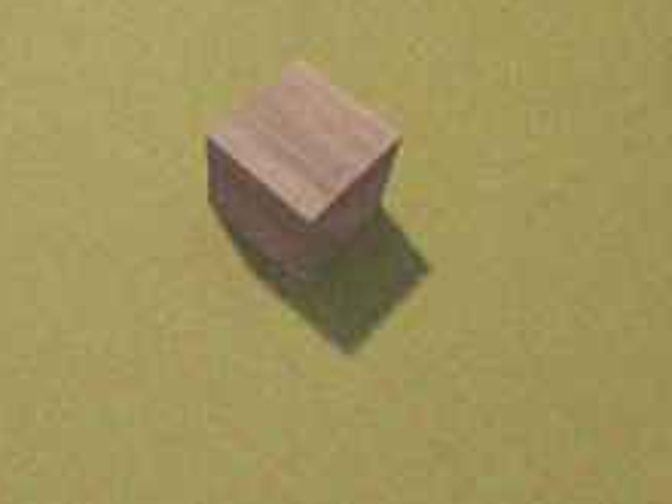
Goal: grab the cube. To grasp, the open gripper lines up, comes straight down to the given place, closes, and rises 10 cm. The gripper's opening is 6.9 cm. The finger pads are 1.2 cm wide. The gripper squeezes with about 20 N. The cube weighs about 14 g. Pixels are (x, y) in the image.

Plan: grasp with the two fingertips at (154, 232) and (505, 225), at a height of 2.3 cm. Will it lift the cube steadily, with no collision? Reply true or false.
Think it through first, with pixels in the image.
Way in: clear.
The fingers overlap it by 0.5 cm from their tips.
They meet a corner or a slope.
That's too steep for friction to hold.
Answer: false
